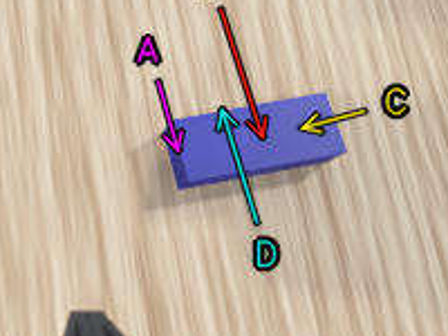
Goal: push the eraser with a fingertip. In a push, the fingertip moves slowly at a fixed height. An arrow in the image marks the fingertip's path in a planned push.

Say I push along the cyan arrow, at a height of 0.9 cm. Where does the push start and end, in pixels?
From [257, 223] to [222, 110]

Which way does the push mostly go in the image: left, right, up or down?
up

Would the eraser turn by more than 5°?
Yes
